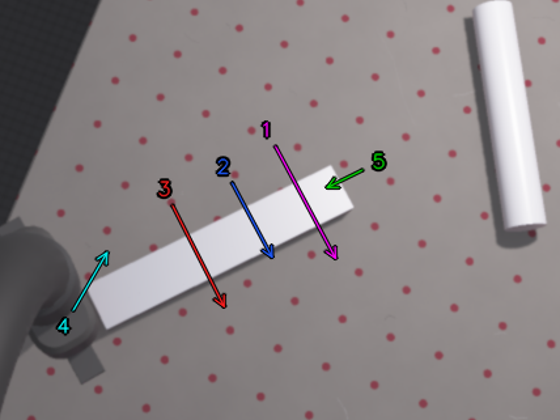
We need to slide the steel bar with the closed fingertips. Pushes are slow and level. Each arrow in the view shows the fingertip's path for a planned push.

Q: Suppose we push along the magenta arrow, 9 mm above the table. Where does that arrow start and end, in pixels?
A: From [275, 146] to [335, 258]

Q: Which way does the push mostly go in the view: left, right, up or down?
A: down

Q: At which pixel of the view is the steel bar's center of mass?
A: [220, 248]

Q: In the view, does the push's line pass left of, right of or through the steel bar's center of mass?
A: Right of it

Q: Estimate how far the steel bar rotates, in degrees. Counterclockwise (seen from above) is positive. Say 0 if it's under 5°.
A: -30
